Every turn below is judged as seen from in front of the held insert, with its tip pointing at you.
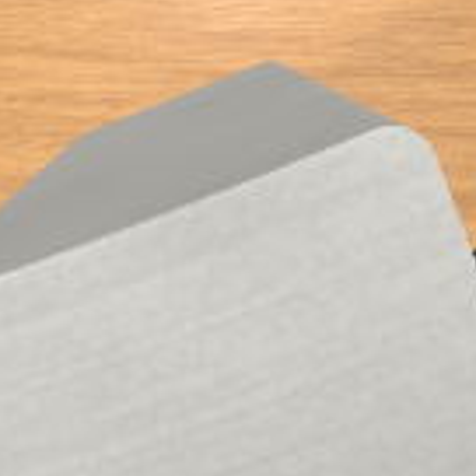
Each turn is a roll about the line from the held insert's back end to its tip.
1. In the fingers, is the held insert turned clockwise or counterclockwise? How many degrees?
20 degrees clockwise
